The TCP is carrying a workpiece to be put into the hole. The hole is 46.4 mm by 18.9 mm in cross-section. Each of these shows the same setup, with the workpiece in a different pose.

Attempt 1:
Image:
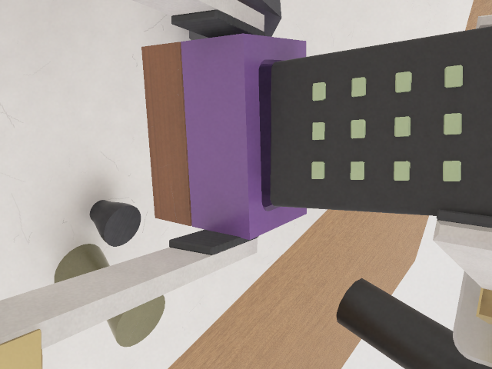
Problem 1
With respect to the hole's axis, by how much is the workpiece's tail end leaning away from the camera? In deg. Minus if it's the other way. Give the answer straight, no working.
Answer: 2

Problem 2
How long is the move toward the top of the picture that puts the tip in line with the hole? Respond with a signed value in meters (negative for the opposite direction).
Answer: 0.000

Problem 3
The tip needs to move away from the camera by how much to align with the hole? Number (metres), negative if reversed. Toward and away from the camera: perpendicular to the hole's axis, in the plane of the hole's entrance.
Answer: 0.000

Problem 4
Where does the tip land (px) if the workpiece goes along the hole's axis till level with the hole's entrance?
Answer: (279, 135)

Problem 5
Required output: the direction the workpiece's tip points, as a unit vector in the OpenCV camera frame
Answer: [-0.81, -0.02, 0.59]

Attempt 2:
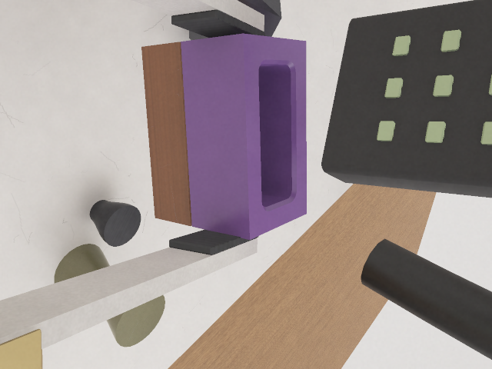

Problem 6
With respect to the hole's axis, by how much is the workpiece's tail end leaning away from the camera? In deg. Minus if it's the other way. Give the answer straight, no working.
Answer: -1

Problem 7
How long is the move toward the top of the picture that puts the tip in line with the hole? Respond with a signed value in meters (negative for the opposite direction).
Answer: -0.011

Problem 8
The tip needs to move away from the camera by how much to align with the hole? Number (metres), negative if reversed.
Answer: 0.000

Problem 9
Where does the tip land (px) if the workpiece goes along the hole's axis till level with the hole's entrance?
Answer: (279, 103)

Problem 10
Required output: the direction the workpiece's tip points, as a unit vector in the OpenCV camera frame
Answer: [-0.77, -0.10, 0.63]

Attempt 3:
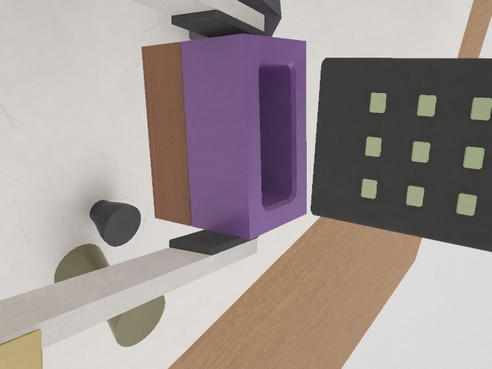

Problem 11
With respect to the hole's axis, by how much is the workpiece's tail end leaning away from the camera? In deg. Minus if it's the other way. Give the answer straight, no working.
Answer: 6

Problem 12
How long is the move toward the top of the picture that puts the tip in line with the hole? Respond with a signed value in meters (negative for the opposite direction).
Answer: 0.000

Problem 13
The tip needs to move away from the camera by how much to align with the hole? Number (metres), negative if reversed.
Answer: 0.003

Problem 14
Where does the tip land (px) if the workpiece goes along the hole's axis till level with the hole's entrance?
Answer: (274, 135)

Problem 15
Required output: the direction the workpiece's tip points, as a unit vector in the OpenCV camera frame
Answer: [-0.84, -0.15, 0.52]

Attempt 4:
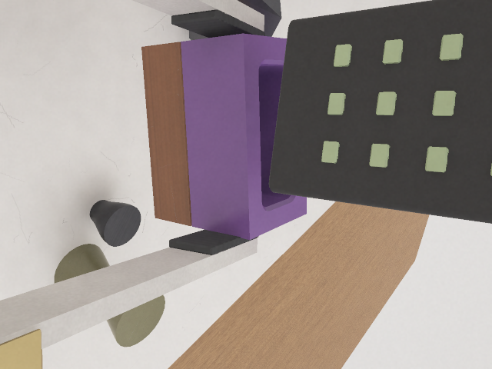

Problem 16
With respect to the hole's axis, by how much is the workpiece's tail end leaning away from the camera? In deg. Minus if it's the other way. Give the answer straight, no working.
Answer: 0

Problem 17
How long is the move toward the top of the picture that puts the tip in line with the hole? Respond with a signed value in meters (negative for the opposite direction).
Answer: -0.007

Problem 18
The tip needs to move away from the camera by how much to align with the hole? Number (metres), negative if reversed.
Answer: 0.018

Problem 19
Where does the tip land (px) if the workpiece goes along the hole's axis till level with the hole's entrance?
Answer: (247, 111)

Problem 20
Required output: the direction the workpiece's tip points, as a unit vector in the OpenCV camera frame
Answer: [-0.78, -0.11, 0.61]

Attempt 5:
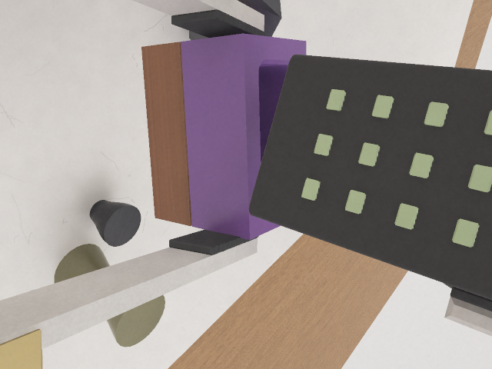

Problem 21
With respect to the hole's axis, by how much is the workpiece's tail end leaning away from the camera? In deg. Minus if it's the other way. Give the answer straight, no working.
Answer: 1

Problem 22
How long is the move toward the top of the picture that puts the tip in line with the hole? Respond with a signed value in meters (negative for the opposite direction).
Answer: 0.001

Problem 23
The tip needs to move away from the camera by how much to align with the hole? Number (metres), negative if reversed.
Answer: 0.016

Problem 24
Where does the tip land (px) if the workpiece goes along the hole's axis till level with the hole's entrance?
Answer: (249, 138)

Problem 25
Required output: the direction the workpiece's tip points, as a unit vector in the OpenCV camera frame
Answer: [-0.78, -0.24, 0.57]

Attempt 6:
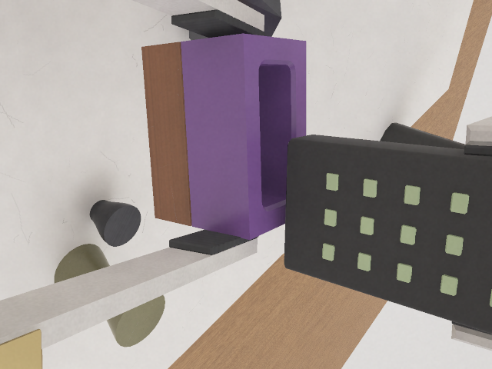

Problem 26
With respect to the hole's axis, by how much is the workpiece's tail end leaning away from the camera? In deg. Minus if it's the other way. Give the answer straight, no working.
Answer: 1

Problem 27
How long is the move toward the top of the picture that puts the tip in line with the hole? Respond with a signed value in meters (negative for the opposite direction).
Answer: 0.021

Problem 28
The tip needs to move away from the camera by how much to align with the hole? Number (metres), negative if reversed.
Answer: -0.011

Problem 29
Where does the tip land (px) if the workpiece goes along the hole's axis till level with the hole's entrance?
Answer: (289, 199)

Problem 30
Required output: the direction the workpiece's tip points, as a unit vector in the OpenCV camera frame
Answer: [-0.79, -0.15, 0.60]

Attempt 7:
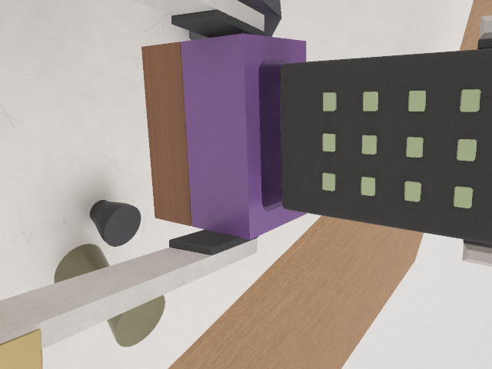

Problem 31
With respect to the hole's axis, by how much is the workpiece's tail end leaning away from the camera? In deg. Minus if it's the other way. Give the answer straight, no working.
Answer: 0

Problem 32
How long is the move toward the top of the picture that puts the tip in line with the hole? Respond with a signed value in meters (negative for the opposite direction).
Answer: 0.000

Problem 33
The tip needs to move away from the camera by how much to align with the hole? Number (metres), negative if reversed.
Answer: 0.000

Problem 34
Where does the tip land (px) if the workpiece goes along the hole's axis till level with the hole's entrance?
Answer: (279, 135)

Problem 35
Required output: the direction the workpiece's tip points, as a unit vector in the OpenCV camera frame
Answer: [-0.78, -0.11, 0.61]

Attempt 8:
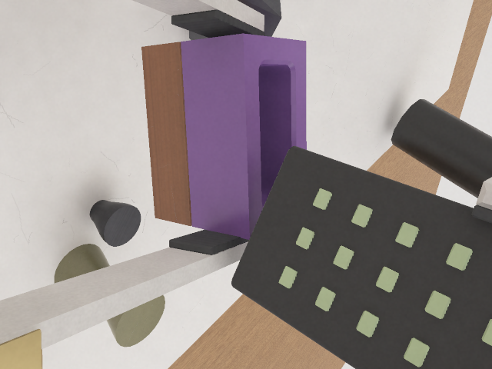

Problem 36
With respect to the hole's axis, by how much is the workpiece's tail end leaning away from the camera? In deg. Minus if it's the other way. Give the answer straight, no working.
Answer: -2

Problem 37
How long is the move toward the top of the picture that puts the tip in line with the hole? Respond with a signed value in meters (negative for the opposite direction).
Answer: 0.027

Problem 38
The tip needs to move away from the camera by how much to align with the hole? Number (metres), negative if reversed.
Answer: 0.009

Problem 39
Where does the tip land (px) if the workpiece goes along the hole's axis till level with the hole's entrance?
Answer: (253, 216)

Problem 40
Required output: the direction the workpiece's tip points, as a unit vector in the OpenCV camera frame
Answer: [-0.72, -0.33, 0.61]
